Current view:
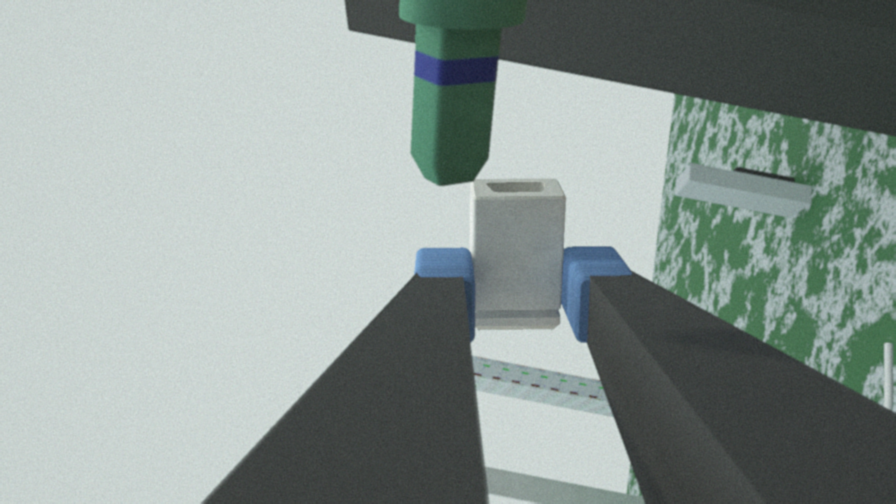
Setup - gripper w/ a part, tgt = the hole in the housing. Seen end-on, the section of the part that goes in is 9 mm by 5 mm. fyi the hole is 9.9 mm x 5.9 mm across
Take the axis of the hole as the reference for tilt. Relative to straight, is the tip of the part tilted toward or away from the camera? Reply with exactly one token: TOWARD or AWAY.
AWAY

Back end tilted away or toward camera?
toward

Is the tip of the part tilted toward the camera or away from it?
away

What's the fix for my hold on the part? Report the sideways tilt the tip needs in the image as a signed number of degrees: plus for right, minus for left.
5°

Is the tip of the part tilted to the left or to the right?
The tip is tilted to the left.

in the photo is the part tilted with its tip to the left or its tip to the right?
left

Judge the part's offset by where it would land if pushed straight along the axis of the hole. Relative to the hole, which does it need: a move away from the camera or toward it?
away

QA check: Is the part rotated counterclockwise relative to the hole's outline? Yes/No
Yes

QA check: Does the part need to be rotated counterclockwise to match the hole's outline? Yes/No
No

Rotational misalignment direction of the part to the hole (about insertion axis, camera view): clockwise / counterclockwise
counterclockwise

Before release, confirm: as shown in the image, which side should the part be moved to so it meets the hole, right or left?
Right

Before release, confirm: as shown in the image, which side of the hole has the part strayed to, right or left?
Left
